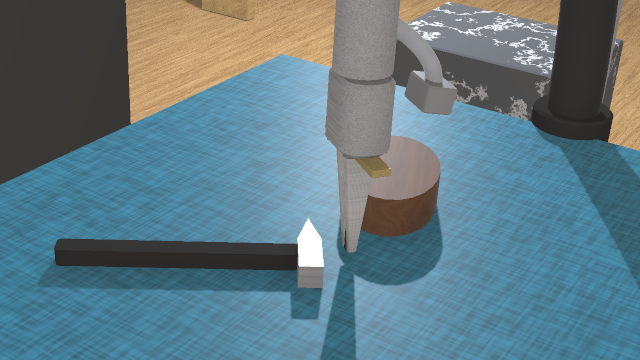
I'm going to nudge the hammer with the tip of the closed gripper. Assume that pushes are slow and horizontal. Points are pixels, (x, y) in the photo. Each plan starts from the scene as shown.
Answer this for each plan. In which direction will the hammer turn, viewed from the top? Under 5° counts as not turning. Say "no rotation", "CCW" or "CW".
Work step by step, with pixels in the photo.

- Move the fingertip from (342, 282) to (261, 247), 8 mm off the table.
Center of mass: (290, 256)
Looking along the push, its line passes 3 mm left of the center of mass.
The fingertip meets that side 38° from head-on, so it slides along it, and the force ends up left of the center of mass.
That turns it clockwise.
Answer: CW

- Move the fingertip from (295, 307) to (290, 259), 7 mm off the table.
Center of mass: (290, 256)
Looking along the push, its line passes 1 mm left of the center of mass.
That leaves almost no lever to turn it.
Answer: no rotation
